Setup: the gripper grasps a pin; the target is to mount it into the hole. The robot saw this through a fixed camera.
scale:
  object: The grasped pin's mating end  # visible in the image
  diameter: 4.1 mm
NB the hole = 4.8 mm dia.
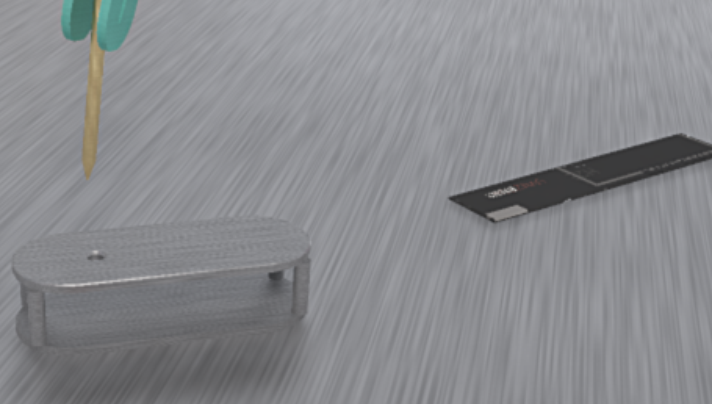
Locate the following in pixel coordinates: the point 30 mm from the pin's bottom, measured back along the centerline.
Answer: (95, 78)
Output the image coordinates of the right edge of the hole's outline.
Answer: (103, 255)
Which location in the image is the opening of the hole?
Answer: (95, 255)
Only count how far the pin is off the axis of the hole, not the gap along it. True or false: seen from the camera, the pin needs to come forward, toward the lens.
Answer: False
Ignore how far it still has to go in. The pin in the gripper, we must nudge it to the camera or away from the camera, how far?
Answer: Away from the camera, 4 mm.
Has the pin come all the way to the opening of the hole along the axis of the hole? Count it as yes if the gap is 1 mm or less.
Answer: no
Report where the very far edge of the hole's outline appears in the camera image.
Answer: (95, 251)
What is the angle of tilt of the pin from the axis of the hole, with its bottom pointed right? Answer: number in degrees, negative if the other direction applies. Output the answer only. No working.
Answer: -6
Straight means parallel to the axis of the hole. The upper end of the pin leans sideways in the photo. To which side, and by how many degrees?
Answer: Right, 6°
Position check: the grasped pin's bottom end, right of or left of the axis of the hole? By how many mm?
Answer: left, 2 mm
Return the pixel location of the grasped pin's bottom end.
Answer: (87, 180)
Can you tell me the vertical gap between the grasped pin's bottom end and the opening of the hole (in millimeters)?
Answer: 26 mm
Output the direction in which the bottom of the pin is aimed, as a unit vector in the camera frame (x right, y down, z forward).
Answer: [-0.09, 0.91, 0.40]
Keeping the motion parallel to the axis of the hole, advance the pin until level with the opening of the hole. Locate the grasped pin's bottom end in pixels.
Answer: (89, 261)
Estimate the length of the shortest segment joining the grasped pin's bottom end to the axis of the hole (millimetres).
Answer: 4 mm
